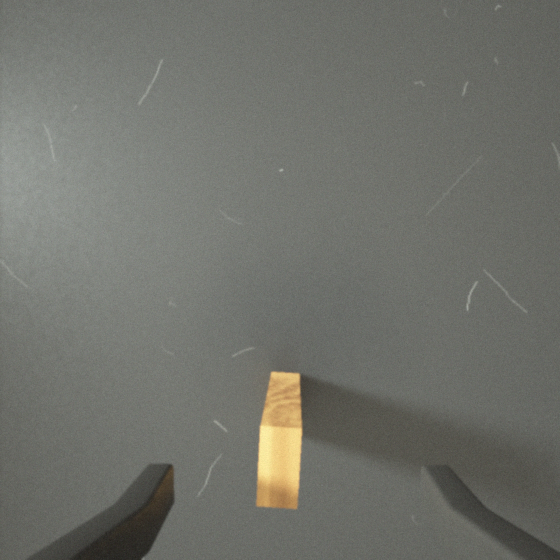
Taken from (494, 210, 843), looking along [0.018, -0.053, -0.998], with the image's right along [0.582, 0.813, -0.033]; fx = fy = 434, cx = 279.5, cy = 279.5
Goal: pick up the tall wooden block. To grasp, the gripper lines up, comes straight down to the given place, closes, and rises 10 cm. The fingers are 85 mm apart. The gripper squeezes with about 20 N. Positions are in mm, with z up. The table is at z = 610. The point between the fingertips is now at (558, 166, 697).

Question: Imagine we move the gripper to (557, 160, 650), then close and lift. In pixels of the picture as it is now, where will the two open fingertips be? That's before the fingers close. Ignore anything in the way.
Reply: (190, 437) and (378, 437)

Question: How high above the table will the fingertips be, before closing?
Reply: 40 mm

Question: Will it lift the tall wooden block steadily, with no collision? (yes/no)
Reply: yes
